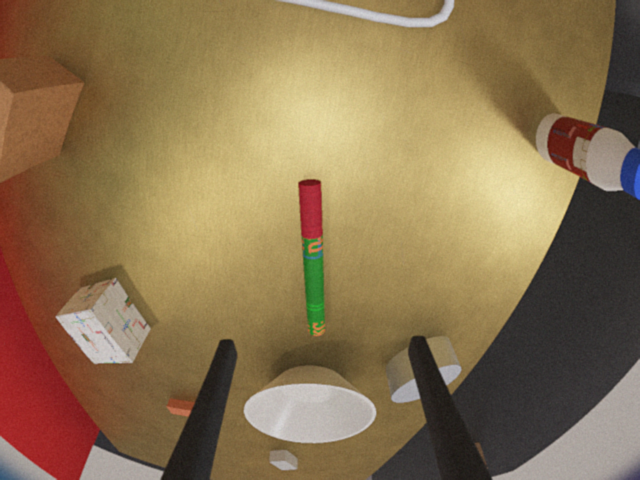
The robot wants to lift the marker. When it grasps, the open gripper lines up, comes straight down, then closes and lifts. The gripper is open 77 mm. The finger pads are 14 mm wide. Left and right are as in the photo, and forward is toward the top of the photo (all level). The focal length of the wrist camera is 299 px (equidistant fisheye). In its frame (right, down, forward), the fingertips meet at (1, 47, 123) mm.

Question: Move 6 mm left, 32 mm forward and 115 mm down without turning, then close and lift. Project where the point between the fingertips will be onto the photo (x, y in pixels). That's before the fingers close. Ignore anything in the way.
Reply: (311, 189)

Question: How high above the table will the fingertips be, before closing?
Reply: 5 mm

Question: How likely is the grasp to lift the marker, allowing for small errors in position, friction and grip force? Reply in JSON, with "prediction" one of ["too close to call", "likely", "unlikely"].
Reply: {"prediction": "likely"}

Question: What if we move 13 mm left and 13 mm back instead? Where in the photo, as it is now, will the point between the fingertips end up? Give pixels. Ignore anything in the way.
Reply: (294, 366)

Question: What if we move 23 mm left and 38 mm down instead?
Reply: (278, 294)

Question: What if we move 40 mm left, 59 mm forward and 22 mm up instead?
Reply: (177, 259)

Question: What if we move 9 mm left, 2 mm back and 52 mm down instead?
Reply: (305, 281)
